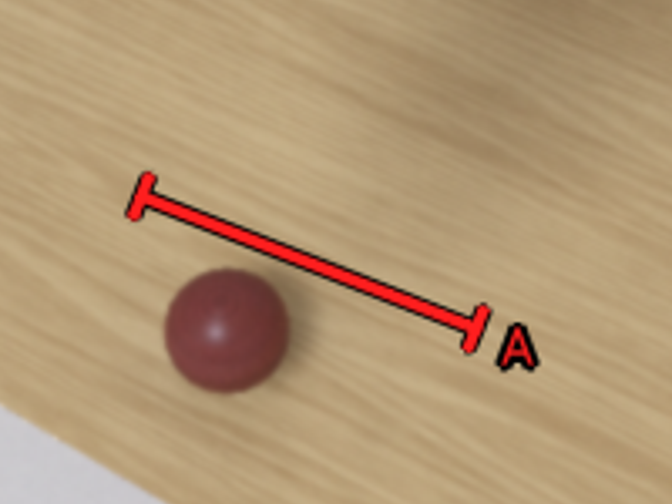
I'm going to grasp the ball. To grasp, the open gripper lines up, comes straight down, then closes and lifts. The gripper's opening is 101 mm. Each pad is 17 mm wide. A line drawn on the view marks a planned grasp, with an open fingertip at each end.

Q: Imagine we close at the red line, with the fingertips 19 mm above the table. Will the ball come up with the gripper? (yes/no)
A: no
